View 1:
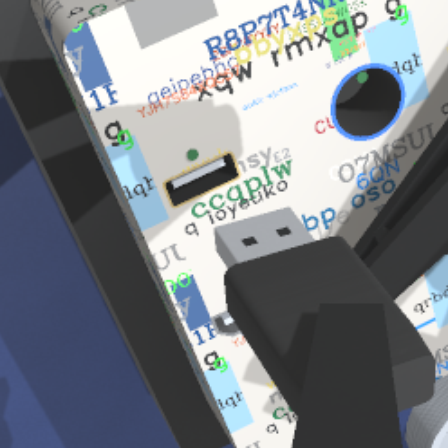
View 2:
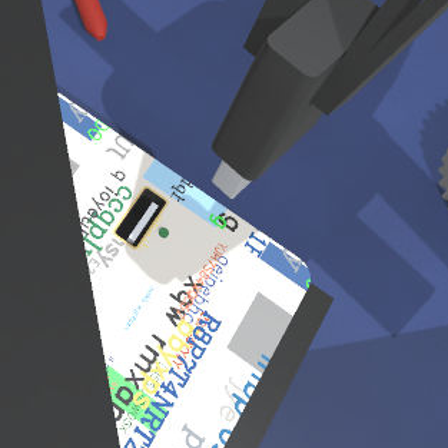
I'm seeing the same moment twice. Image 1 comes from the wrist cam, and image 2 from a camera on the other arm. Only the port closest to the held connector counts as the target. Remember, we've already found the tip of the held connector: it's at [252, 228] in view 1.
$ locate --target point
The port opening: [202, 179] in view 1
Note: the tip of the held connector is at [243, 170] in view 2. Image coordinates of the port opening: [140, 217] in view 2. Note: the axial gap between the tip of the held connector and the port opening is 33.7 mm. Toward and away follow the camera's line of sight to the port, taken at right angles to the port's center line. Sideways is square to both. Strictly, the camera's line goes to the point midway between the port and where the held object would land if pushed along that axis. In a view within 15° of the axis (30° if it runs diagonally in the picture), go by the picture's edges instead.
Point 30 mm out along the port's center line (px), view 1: [266, 266]
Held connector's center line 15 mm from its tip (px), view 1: [293, 285]
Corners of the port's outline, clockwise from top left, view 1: [163, 183], [230, 152], [239, 176], [173, 206]
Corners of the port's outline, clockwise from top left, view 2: [146, 187], [167, 201], [135, 248], [113, 232]
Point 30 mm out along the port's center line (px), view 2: [184, 148]
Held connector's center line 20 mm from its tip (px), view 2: [279, 107]
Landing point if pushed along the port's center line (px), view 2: [185, 244]
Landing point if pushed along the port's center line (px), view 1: [179, 132]
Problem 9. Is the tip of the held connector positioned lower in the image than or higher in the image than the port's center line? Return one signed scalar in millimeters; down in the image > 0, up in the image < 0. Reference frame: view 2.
5.3
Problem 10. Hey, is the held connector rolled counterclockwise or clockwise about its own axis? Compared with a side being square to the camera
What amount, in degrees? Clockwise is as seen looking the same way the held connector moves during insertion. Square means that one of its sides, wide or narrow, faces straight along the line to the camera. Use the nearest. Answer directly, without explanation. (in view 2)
13.8° clockwise
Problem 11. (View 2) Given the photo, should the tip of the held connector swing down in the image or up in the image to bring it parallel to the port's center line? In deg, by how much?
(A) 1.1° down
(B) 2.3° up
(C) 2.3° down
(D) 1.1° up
B
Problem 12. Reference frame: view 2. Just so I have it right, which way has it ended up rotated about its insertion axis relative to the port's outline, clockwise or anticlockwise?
Clockwise
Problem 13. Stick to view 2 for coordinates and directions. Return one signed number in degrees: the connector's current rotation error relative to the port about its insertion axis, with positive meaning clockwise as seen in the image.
12.0
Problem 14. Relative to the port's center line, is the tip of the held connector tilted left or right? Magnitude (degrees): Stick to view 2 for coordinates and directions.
3.3° right
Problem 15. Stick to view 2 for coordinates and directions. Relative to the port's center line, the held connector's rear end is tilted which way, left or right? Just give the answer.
Left
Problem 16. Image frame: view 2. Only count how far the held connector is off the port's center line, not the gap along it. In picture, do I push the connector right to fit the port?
No
